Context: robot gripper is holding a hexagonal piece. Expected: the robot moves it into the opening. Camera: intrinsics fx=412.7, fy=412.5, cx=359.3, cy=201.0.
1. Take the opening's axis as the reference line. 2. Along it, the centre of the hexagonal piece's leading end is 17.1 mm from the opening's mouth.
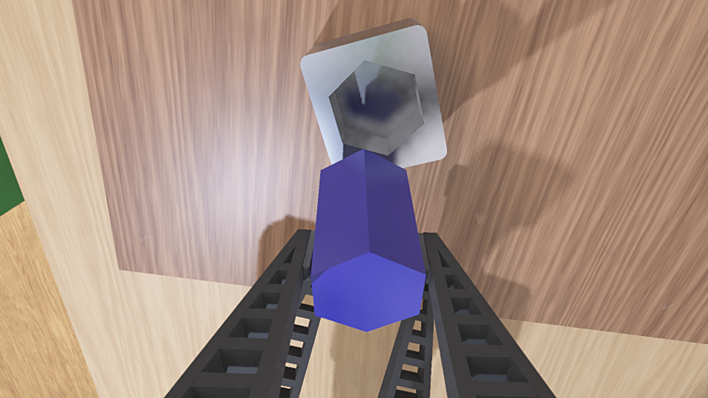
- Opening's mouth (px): (376, 110)
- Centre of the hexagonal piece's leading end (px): (363, 189)
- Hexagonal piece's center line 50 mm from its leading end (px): (367, 293)
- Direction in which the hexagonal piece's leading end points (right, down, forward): [-0.02, -0.64, 0.77]
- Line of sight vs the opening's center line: 16°
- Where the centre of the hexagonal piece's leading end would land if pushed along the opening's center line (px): (363, 171)

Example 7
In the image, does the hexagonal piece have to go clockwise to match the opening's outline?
No.

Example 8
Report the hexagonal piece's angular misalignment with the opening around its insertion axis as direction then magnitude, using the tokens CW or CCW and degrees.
CW 15

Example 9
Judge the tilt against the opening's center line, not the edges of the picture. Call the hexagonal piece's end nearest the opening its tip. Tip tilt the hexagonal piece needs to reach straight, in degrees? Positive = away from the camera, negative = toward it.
+11°

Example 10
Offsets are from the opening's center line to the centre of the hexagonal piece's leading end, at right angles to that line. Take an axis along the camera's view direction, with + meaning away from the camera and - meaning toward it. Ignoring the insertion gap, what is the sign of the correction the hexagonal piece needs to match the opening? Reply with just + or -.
-

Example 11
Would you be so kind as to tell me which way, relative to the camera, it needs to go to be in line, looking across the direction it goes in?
Toward the camera

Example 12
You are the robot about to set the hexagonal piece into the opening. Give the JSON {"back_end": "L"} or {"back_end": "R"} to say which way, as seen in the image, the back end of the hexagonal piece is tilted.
{"back_end": "R"}

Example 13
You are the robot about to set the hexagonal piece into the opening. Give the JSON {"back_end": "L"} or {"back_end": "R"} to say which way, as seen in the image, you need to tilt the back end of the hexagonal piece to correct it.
{"back_end": "L"}
